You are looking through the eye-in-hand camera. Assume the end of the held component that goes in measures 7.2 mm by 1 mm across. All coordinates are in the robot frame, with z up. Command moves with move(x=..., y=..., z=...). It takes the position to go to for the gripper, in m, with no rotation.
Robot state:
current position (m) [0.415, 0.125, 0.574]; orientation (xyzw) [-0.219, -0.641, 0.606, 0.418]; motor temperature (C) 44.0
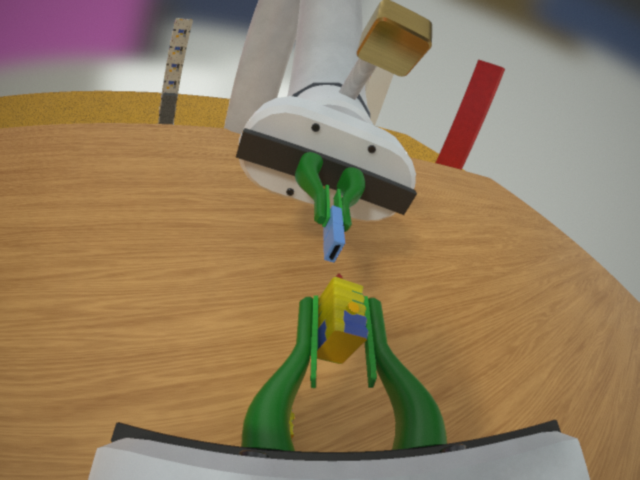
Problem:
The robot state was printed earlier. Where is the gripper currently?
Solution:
[0.415, 0.125, 0.574]
